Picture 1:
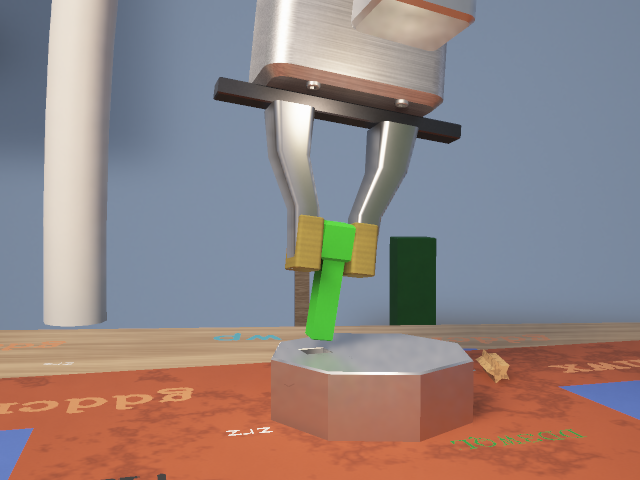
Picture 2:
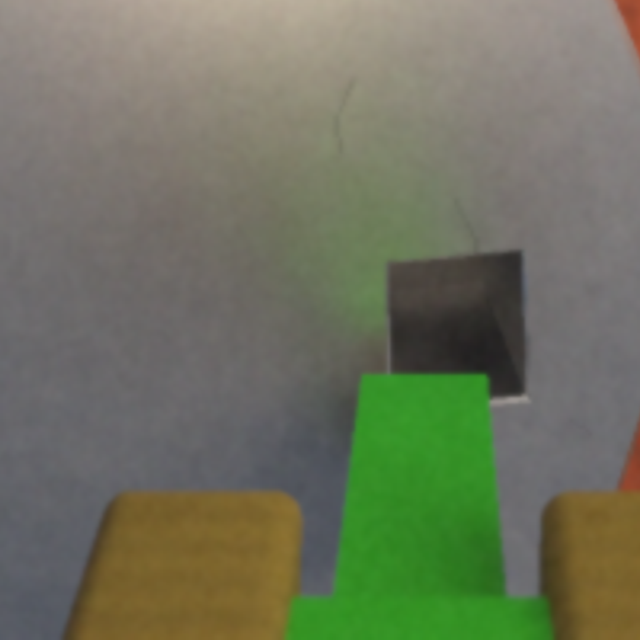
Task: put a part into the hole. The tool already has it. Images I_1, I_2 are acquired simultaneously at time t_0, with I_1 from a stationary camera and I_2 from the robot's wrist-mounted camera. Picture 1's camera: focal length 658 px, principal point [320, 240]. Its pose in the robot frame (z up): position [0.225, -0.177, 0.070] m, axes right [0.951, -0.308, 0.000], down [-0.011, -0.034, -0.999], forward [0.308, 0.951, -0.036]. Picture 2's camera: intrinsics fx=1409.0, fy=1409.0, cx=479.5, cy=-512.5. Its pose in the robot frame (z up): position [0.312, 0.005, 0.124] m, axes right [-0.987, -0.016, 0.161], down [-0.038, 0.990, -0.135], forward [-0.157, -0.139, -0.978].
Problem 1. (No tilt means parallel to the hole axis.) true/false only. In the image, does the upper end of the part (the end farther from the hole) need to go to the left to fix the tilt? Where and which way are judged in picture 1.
true
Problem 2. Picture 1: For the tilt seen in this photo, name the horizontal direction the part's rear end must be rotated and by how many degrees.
Left, 9°
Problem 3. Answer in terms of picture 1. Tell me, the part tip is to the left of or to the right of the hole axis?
right
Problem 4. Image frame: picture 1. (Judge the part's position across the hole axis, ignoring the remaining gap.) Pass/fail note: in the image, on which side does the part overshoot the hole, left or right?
Right
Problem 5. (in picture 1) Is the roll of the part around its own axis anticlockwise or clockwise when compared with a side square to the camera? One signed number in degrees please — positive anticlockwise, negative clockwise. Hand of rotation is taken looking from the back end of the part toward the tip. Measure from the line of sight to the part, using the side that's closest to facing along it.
19
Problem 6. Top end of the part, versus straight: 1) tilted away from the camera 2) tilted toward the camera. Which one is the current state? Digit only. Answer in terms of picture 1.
2
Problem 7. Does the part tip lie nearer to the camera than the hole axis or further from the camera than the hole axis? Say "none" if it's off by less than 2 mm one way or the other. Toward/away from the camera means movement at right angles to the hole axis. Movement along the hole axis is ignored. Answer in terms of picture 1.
further
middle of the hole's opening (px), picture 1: [315, 350]
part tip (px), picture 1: [318, 337]
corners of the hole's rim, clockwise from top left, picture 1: [299, 349], [323, 347], [332, 352], [307, 354]
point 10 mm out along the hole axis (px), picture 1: [315, 323]
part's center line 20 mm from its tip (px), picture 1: [326, 284]
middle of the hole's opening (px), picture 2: [458, 331]
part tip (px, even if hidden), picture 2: [423, 441]
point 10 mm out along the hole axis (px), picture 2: [481, 404]
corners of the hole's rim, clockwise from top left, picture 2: [389, 265], [522, 253], [526, 397], [391, 412]
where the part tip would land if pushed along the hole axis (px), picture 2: [416, 413]
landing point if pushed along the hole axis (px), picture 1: [318, 347]
